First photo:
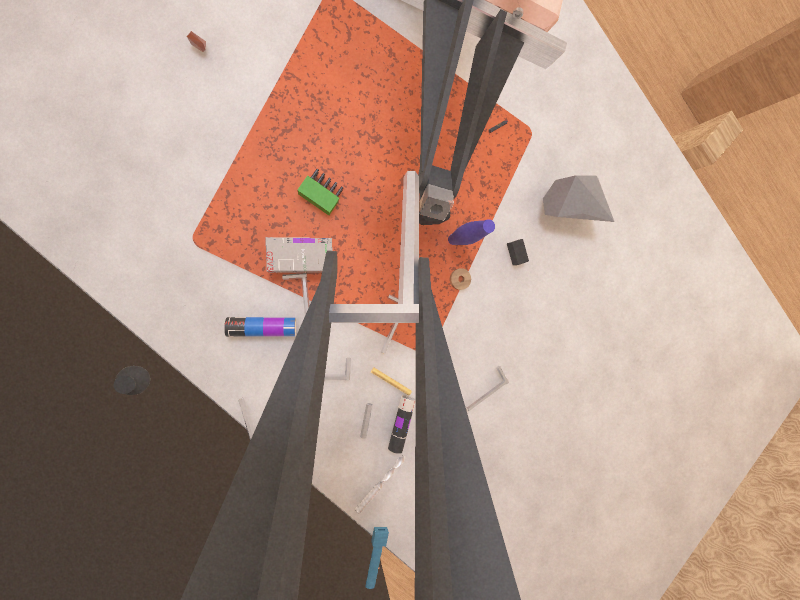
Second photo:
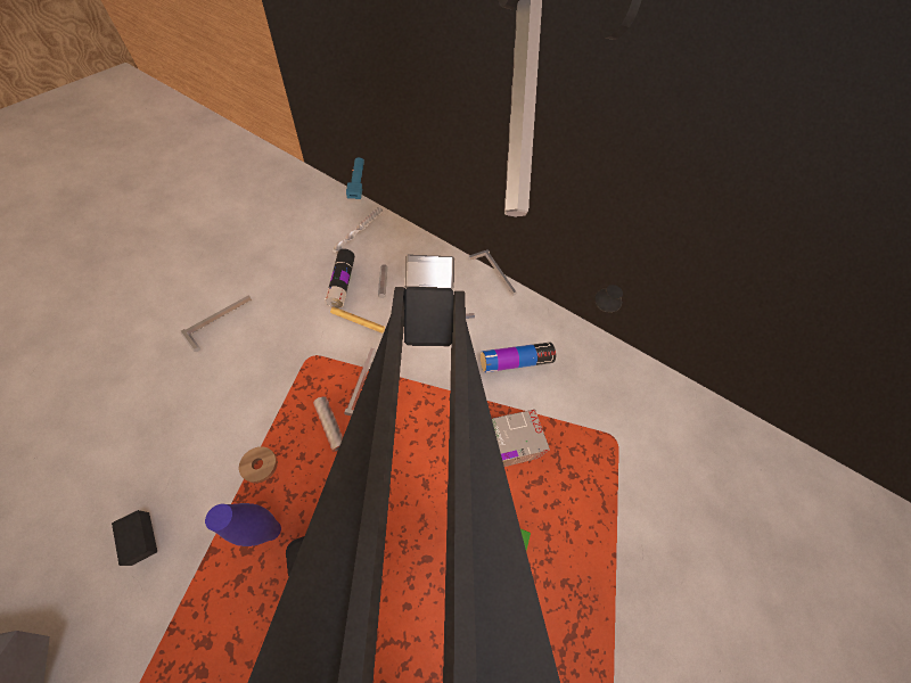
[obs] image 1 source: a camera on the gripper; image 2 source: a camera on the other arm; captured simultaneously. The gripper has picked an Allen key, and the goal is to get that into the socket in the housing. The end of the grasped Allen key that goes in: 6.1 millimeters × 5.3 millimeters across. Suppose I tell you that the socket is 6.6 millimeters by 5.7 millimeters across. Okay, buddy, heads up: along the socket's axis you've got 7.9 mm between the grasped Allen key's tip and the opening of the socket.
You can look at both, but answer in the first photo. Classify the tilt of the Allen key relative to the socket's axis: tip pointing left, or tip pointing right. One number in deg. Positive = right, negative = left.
0.4
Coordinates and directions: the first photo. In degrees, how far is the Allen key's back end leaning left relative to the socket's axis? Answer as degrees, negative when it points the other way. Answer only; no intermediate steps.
0.4
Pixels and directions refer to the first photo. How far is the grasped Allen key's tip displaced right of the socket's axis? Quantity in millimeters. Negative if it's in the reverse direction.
-10
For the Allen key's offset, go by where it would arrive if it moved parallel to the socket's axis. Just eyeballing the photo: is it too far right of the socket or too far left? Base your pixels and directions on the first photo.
It's too far left.
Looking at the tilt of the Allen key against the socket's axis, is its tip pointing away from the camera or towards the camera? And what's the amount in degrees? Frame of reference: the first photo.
2.8 deg away
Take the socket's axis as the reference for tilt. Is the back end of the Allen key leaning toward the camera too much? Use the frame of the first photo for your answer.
Yes
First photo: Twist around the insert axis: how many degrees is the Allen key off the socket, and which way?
21.1°, counterclockwise
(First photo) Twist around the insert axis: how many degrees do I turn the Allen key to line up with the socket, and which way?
21.1°, clockwise
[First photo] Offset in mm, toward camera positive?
25 mm
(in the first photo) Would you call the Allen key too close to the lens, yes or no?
Yes
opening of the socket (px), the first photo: (436,209)
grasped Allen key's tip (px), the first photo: (411,176)
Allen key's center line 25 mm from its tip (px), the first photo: (410,219)
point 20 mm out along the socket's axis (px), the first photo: (438,241)
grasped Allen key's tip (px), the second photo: (516,213)
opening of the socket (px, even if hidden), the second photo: (429,259)
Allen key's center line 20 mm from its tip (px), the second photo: (521,124)
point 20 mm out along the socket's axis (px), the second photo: (431,186)
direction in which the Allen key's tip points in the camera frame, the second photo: [-0.05, 1.00, 0.08]
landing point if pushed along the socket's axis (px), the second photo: (515,248)
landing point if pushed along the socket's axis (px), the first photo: (411,163)
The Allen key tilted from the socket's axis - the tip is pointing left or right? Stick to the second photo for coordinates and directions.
left
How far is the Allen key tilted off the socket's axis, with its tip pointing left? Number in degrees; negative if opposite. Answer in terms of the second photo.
1.7
